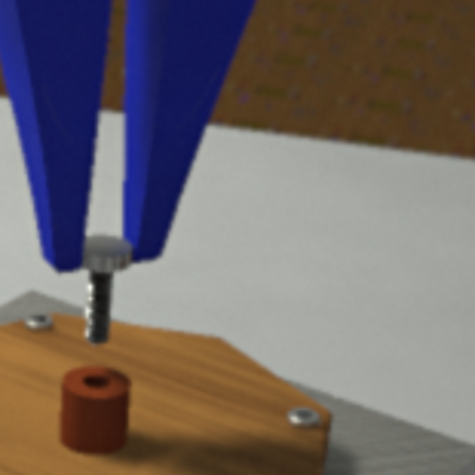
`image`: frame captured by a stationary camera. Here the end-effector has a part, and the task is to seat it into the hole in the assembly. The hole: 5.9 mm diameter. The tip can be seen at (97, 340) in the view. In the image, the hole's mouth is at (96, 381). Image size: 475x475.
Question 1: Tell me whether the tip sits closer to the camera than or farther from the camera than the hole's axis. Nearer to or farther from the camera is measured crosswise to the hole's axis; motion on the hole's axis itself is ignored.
Farther

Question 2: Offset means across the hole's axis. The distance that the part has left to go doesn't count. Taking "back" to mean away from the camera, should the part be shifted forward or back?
forward
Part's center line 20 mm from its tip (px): (102, 251)
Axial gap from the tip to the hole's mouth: 7.1 mm
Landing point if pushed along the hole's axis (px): (95, 370)
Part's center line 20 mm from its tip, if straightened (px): (102, 251)
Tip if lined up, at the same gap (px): (98, 351)
